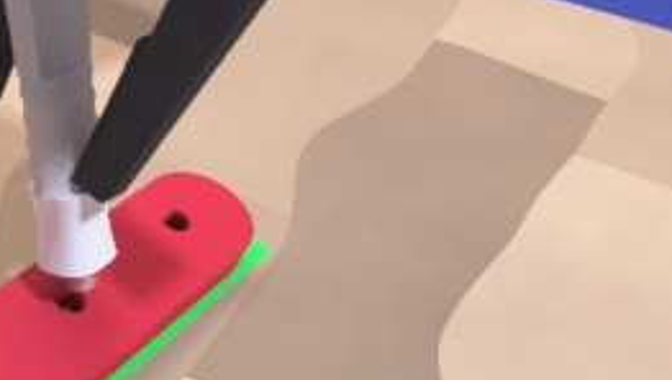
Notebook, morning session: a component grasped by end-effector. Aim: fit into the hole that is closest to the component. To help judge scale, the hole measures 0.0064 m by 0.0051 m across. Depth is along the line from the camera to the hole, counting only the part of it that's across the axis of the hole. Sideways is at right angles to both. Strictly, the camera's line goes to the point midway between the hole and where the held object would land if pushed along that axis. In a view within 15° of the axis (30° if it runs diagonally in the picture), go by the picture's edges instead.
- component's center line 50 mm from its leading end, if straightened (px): [173, 84]
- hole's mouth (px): [70, 299]
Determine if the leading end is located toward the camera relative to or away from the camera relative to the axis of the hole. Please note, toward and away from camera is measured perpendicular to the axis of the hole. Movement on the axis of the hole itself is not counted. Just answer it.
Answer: away
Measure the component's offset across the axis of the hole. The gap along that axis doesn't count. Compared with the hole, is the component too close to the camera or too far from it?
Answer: Too far
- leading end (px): [80, 284]
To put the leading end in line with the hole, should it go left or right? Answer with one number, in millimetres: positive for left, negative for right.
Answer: 0.5
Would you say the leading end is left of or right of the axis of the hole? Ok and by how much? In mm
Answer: right, 0.5 mm
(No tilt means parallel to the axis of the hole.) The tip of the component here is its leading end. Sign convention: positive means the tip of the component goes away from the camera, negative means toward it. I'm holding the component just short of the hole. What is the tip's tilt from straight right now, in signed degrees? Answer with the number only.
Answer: -11
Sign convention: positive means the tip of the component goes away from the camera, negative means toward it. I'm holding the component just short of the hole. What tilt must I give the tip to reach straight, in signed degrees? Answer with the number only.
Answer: 11
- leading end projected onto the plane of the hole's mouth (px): [75, 294]
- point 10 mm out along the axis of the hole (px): [85, 266]
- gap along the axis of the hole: 3.2 mm
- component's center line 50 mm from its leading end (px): [51, 31]
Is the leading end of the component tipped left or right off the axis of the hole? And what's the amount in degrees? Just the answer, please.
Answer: right, 27°
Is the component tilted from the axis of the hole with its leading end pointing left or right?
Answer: right
